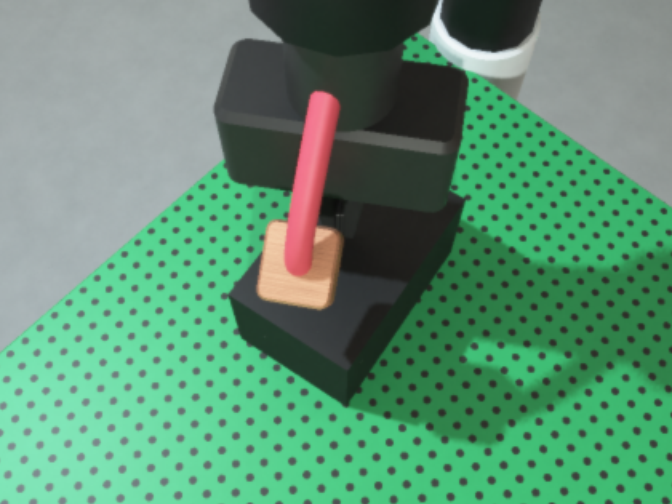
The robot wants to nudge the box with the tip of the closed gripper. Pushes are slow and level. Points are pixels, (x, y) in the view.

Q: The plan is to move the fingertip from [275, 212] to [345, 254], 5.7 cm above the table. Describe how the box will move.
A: It slides along with almost no turn.
